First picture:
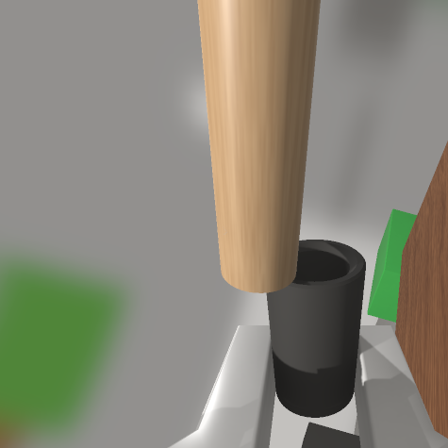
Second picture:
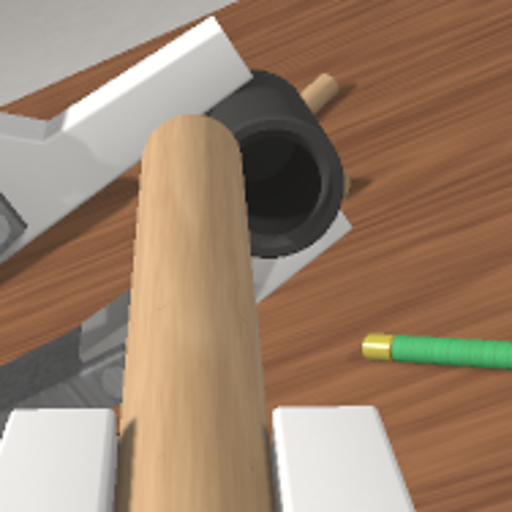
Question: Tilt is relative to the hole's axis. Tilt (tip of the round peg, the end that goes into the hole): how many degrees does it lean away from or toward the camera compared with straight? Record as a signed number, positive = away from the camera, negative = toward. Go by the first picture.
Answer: 7°
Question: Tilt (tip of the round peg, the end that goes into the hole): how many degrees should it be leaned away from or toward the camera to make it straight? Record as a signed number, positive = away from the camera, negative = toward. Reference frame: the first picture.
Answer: -7°
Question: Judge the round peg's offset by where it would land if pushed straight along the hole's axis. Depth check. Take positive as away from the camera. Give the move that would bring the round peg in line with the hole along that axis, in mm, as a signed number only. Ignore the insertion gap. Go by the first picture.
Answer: +5
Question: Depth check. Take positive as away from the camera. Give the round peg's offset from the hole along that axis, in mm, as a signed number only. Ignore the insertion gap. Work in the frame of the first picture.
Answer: -5
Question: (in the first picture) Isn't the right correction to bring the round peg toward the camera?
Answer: No
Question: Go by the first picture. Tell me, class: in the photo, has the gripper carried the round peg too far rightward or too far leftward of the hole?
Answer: It has carried it too far leftward.
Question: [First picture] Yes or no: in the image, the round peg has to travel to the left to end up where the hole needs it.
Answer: No
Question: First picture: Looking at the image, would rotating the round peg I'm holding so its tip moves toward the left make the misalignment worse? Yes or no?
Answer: Yes
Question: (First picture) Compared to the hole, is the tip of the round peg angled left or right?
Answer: Left.
